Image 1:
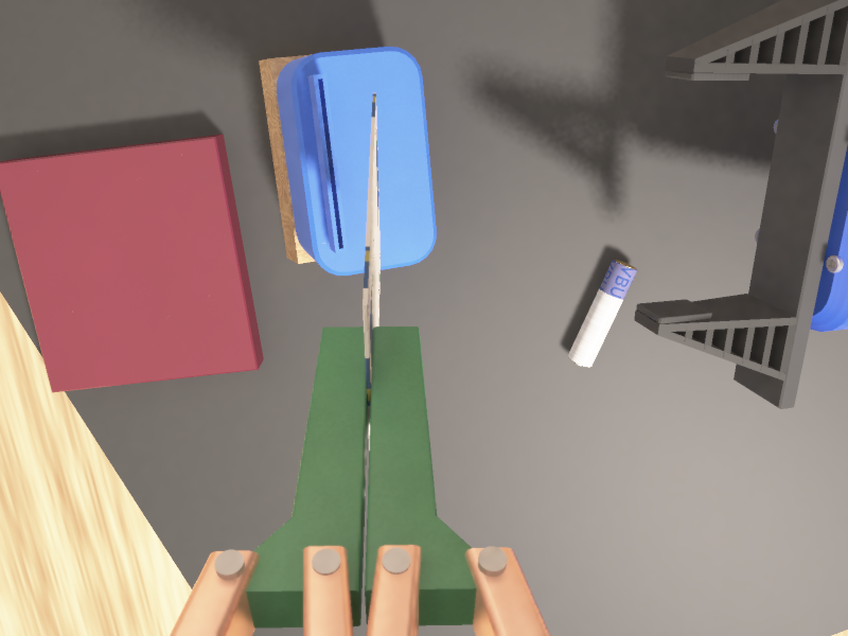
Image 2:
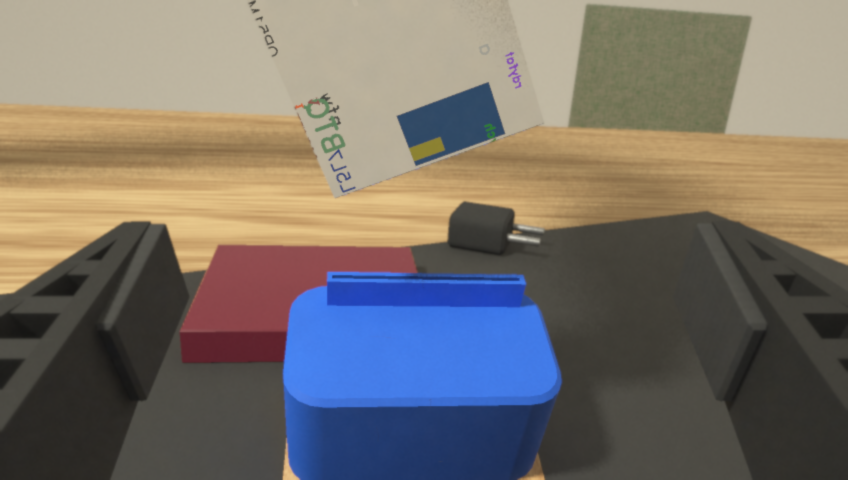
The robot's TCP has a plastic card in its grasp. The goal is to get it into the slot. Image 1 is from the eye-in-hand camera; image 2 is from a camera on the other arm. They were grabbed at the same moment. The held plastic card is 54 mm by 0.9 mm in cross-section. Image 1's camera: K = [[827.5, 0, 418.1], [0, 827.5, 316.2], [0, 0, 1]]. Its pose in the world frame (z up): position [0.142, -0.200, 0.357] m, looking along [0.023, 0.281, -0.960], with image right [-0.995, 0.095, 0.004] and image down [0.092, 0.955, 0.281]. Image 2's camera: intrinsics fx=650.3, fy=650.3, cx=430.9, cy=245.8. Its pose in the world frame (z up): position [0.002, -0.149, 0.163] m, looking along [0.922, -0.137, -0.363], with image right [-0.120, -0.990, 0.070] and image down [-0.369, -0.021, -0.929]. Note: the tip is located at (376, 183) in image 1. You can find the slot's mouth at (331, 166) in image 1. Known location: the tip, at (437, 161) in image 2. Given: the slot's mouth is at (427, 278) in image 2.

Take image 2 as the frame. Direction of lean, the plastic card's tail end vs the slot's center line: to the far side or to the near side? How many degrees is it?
14° to the far side
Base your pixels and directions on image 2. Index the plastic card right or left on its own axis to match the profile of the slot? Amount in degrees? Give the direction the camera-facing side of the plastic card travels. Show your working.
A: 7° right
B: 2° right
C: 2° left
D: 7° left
Across its tip, its midline runs from (340, 196) to (538, 125)
Matched to the slot, that would run from (339, 197) to (537, 124)
So it's rolled about 2° left
Answer: B
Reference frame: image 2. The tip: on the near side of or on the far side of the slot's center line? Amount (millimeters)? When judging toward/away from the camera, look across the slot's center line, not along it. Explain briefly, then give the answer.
Tip at (437, 161), slot at (427, 278)
Gap along the axis ≈ 41.6 mm
Pushed straight in, it lands at (421, 288)
Its miss has a component of 11.0 px to the near side
Scale that way ≈ 2.32 px/mm
Offset = 11.0 / 2.32 = 4.7 mm
Answer: 4.7 mm to the near side
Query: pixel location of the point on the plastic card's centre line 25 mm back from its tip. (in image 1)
(375, 234)
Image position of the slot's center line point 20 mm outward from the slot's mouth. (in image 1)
(344, 171)
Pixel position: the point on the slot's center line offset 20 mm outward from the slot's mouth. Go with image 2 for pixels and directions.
(435, 222)
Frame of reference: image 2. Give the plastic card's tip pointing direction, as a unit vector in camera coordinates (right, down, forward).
[0.34, 0.87, 0.37]
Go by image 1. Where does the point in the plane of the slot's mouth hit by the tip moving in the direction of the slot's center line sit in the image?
(345, 171)
